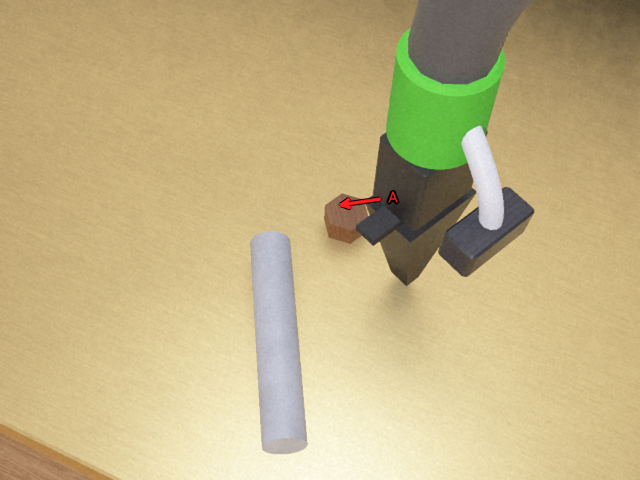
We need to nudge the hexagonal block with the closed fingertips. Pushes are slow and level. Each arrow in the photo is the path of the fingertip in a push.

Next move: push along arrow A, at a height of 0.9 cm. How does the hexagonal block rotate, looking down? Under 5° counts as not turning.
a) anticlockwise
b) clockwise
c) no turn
a
